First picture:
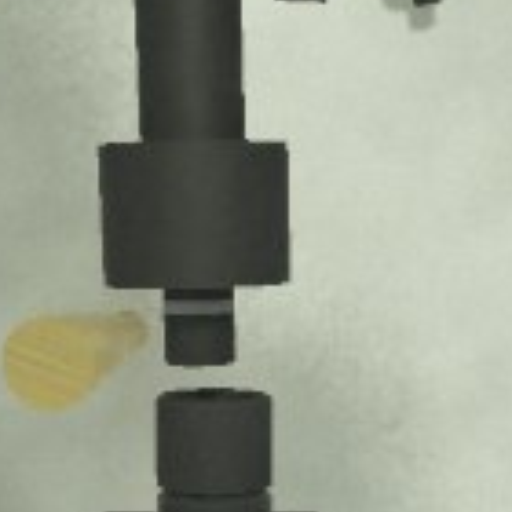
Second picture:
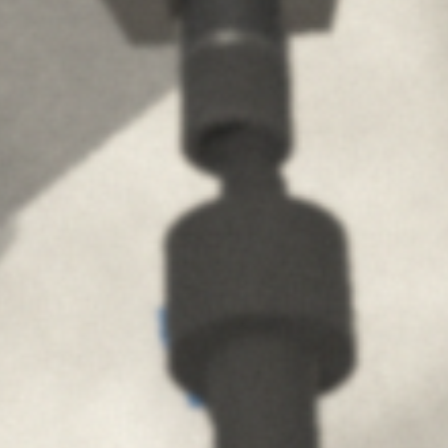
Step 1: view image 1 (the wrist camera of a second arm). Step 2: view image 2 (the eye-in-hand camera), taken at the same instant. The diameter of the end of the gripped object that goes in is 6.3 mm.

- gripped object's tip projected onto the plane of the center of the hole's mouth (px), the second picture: (252, 157)
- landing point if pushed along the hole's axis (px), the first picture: (201, 393)
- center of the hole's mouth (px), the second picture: (237, 150)
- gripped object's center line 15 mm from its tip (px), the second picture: (260, 324)
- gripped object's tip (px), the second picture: (252, 181)
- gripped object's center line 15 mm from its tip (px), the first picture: (194, 190)
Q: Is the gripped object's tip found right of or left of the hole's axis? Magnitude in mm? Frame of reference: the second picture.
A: 1.4 mm right
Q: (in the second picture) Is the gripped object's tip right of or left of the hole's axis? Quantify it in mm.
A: 1.4 mm right
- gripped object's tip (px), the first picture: (200, 363)
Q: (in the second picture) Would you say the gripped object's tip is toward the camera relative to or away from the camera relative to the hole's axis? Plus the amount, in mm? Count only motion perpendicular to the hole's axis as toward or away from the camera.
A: 1.0 mm away
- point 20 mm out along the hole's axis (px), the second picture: (240, 342)
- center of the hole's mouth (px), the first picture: (214, 394)
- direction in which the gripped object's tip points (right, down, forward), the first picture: [0.02, 0.98, 0.20]
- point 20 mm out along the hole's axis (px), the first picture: (211, 162)
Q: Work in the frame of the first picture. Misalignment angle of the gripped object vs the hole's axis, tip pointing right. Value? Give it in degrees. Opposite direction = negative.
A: 1
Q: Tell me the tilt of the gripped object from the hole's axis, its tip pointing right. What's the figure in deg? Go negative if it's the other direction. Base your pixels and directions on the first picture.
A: 1
